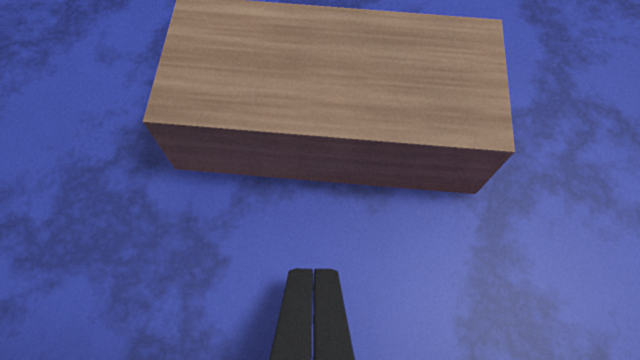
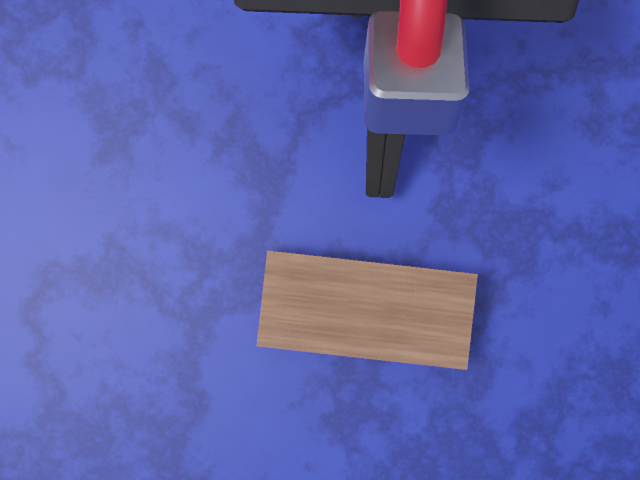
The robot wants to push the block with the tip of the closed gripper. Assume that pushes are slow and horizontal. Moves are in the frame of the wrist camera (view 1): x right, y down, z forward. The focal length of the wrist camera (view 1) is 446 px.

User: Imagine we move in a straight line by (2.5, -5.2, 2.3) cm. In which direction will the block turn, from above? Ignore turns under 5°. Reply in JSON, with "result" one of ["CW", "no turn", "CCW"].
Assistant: {"result": "CCW"}

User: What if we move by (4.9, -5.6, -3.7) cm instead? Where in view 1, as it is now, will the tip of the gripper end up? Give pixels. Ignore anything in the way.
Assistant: (574, 15)
